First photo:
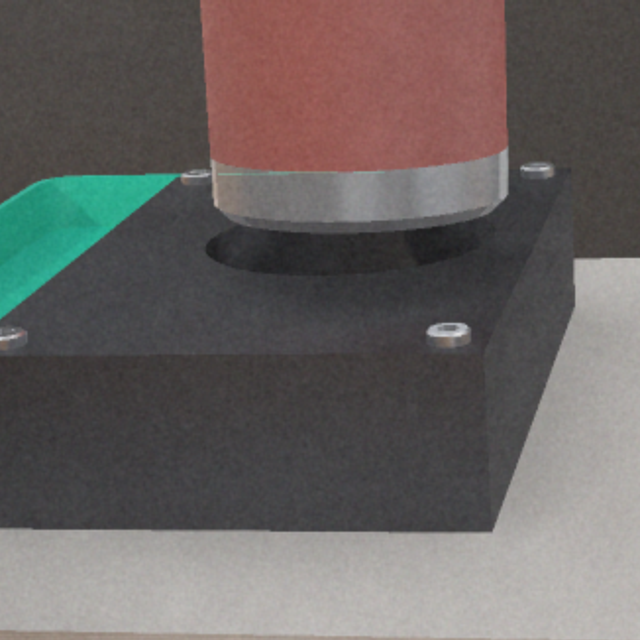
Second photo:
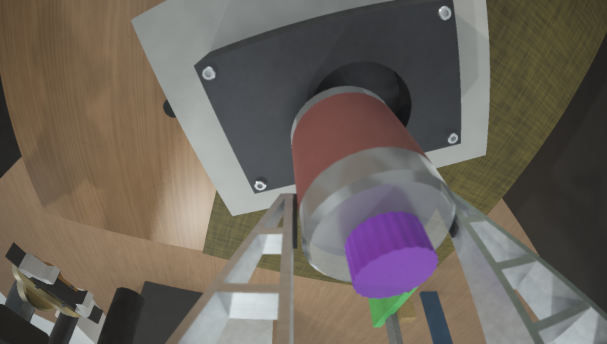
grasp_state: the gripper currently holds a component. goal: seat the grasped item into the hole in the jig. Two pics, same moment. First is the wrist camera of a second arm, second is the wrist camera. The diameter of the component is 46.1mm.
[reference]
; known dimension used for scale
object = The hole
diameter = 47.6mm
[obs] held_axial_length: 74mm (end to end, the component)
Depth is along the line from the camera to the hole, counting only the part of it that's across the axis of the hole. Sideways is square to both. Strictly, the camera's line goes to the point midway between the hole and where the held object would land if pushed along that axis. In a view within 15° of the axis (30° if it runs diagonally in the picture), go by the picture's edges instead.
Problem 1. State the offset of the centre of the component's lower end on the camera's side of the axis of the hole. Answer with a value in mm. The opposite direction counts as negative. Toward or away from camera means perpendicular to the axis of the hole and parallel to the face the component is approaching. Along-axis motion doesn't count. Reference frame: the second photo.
-3.3
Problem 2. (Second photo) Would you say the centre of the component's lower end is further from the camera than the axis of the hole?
yes
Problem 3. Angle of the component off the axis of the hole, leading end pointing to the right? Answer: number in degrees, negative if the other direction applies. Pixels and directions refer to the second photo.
-3.6
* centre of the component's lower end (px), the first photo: (361, 209)
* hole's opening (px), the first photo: (350, 237)
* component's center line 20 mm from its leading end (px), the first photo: (356, 78)
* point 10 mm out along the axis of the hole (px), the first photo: (346, 176)
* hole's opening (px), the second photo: (362, 111)
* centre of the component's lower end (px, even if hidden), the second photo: (342, 133)
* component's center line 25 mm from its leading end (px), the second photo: (355, 166)
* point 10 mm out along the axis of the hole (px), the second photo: (366, 121)
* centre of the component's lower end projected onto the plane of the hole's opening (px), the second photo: (340, 126)
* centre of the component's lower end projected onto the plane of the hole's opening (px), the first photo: (364, 254)
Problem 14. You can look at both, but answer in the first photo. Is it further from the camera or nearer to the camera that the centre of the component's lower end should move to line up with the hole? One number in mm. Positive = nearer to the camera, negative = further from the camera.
-12.0
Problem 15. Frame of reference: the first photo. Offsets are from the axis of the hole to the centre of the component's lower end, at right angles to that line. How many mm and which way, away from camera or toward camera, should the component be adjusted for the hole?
12.0 mm away from the camera.
